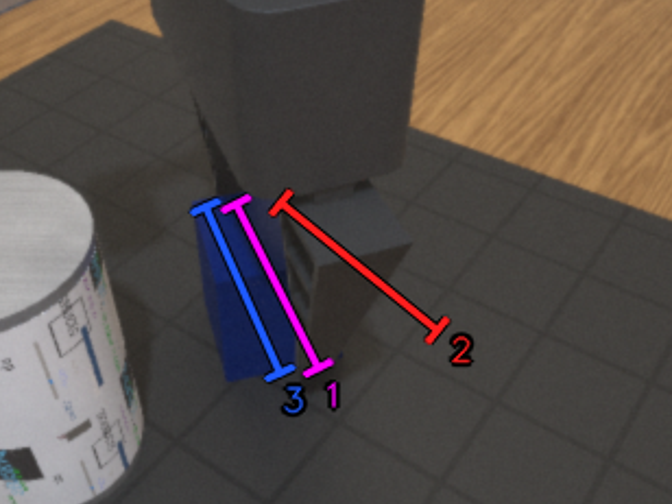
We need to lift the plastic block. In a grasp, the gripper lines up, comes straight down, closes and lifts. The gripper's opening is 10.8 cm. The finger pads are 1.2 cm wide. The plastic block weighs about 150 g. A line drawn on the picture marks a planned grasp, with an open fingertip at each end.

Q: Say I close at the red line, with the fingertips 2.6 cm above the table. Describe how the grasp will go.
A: It slips out as the fingers close.
